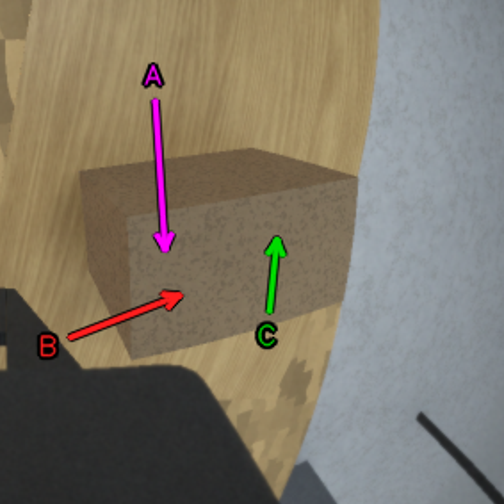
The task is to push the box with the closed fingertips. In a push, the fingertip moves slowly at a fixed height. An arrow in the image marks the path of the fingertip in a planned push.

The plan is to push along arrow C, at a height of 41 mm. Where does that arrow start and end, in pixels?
From [269, 311] to [277, 239]

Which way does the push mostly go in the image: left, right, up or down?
up

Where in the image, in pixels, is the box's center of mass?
[210, 231]

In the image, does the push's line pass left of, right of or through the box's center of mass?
Right of it

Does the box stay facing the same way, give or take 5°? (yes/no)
no
